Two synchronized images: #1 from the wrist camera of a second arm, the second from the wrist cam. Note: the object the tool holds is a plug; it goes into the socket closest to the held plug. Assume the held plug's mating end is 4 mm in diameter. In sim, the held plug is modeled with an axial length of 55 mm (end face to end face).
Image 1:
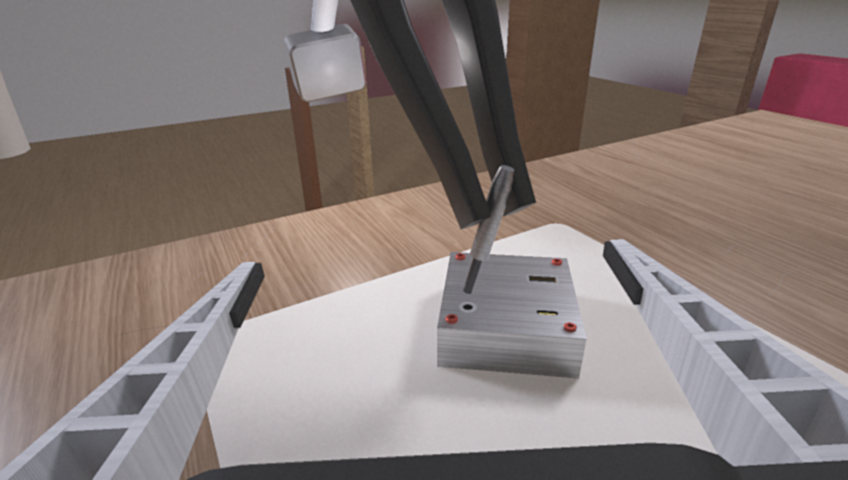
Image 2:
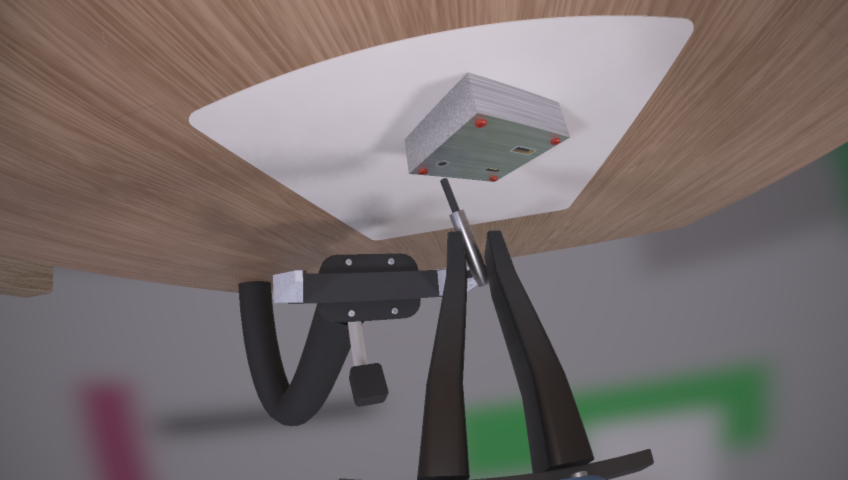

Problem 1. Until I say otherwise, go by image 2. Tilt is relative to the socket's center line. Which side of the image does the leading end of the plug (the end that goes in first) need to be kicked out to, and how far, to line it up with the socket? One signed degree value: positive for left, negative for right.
-12°

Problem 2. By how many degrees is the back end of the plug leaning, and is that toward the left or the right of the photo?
12°, toward the right.

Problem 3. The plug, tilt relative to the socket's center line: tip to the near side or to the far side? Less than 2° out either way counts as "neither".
Near side

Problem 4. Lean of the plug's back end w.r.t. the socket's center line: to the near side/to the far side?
Far side

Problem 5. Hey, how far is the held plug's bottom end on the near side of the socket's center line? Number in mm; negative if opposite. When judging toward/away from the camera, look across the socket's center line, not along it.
-0.2
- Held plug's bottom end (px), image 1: [467, 292]
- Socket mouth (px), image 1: [467, 307]
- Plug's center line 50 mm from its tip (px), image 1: [503, 181]
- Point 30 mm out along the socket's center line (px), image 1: [469, 245]
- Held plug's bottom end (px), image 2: [443, 179]
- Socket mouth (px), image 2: [442, 163]
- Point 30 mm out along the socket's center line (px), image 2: [451, 221]
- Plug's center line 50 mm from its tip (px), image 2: [480, 275]
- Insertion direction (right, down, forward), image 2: [-0.13, -0.97, 0.21]
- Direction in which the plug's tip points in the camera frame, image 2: [-0.34, -0.93, 0.12]
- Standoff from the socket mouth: 8.0 mm
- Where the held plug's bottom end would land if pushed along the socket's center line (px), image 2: [440, 164]
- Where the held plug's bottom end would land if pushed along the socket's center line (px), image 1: [466, 308]

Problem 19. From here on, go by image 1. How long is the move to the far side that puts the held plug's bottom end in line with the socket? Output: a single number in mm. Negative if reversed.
0.6

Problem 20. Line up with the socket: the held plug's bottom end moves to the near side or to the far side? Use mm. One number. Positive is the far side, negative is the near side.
0.6
